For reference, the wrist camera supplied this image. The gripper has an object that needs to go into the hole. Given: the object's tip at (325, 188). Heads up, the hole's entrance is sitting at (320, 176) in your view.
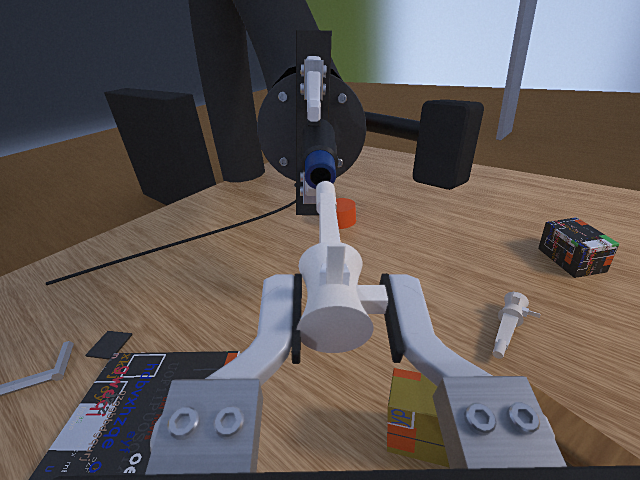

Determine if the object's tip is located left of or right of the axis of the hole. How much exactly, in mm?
1.5 mm right
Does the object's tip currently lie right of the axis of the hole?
Yes
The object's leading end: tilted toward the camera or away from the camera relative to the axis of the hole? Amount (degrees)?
0 degrees
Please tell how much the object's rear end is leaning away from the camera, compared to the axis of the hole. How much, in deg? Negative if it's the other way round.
0
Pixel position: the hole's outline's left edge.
(310, 177)
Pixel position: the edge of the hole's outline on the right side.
(330, 176)
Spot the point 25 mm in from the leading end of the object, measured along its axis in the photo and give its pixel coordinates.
(328, 231)
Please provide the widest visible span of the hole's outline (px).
20
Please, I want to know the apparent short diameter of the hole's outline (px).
18
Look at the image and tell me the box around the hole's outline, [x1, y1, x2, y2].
[310, 167, 330, 185]
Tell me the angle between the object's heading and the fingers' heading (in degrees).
4
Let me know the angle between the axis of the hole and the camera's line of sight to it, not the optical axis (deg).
29
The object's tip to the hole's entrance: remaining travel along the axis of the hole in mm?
8.8 mm
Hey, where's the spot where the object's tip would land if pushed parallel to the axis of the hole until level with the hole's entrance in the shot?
(324, 176)
